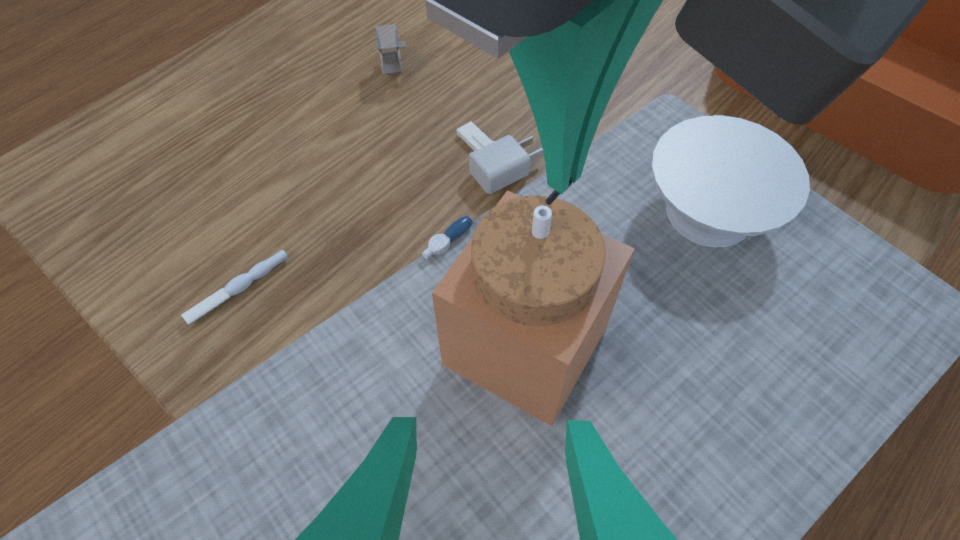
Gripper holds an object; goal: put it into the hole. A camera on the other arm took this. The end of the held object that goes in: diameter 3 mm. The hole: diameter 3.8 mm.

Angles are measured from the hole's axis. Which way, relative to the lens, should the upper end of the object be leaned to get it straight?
Away from the lens
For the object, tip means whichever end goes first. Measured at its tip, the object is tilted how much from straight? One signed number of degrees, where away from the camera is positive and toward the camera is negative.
+12°
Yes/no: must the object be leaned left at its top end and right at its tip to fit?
yes
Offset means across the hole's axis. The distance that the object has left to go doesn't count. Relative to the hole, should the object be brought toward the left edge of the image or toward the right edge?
It should be brought toward the left edge.
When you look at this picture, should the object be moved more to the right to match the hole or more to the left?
left
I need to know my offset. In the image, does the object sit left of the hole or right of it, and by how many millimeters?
Right of it, 1.7 mm
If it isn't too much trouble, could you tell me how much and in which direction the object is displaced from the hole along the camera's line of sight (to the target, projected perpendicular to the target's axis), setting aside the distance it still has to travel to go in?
3.2 mm away from the camera
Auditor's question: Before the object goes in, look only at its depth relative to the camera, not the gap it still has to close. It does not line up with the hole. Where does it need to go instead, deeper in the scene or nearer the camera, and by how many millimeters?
Nearer the camera, 3.2 mm
